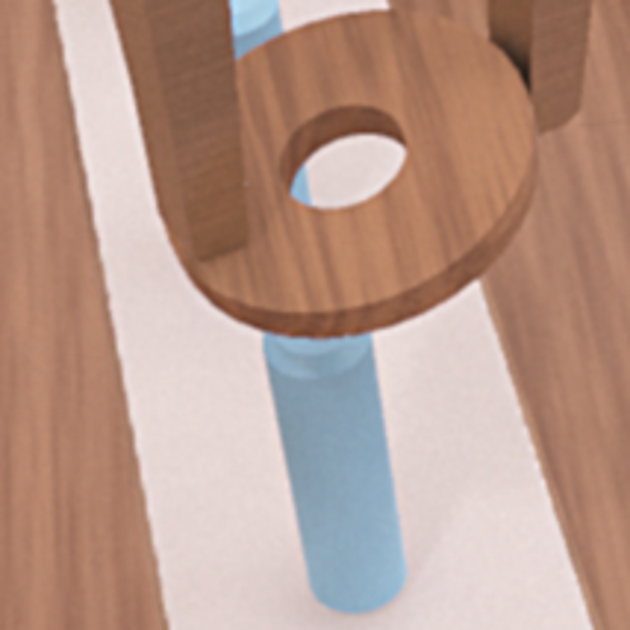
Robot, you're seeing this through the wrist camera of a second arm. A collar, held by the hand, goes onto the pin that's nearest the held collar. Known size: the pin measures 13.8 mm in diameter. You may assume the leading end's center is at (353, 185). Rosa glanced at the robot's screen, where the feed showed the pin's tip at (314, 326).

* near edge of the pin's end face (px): (318, 354)
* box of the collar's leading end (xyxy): [172, 40, 540, 341]
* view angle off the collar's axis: 43°
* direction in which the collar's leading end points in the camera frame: [0.26, 0.48, 0.84]
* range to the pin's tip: 29.7 cm
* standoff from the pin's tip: 26.5 mm
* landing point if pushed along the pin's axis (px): (378, 354)
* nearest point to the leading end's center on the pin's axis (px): (285, 158)
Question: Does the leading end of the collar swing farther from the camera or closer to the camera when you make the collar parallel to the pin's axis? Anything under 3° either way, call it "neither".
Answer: closer
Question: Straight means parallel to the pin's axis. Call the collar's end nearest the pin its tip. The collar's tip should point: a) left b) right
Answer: a
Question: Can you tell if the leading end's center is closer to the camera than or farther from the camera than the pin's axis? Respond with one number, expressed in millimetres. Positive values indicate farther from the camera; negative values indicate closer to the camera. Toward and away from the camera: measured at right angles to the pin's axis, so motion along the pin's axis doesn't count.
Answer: -6.6
